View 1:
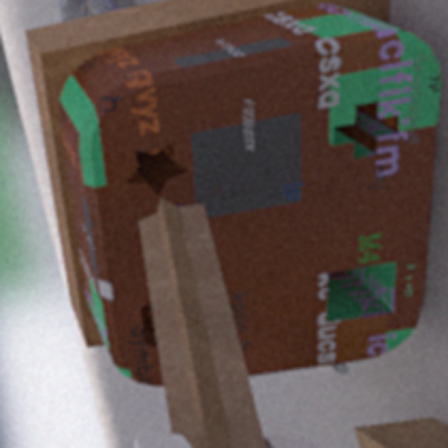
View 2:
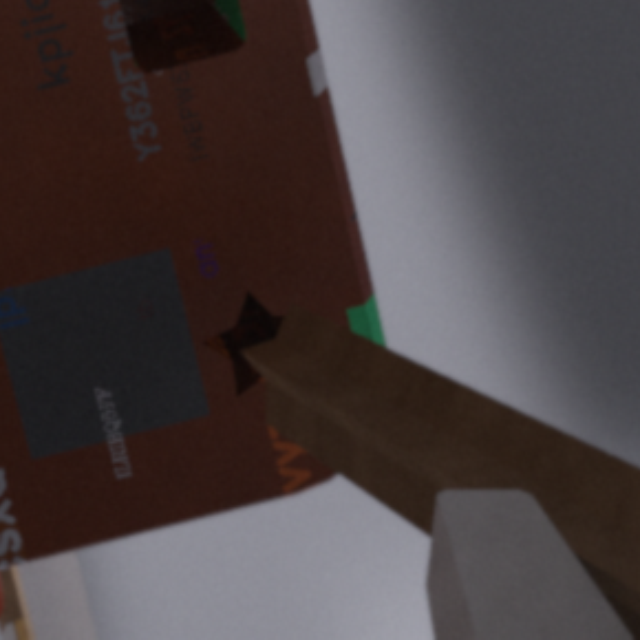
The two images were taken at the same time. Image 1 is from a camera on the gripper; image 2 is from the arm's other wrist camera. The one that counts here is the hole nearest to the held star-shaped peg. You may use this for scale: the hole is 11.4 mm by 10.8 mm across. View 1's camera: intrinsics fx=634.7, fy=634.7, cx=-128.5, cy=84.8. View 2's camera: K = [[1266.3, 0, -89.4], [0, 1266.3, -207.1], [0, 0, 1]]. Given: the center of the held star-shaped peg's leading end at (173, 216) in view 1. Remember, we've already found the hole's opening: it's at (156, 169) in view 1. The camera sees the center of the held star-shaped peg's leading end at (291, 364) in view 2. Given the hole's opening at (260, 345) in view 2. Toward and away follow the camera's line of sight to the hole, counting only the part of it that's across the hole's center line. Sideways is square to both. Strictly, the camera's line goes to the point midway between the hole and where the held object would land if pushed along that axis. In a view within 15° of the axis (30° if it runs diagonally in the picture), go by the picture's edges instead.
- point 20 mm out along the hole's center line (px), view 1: (204, 232)
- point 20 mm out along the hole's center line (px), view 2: (331, 477)
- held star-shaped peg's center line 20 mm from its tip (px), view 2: (415, 435)
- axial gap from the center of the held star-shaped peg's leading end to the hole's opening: 9.6 mm
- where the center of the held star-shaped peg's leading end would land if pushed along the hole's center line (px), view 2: (260, 309)
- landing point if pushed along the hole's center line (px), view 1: (153, 187)

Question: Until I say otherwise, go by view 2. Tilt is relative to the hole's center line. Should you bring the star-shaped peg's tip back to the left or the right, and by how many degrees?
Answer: The right, 16°

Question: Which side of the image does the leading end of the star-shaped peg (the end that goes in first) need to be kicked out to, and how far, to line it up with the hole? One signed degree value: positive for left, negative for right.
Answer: -16°

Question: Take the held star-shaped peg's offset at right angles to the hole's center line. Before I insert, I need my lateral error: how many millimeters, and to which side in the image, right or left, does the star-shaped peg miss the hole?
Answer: 1.7 mm, right

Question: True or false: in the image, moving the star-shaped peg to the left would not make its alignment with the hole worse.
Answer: True

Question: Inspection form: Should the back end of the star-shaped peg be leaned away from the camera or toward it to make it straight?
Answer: The back end should be leaned 10° away from the camera.

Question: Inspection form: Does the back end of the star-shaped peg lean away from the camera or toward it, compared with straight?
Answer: The back end leans 10° toward the camera.

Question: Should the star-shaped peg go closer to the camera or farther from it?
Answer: Farther

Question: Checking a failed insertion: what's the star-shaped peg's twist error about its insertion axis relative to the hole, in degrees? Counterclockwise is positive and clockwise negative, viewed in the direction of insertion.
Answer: -15°
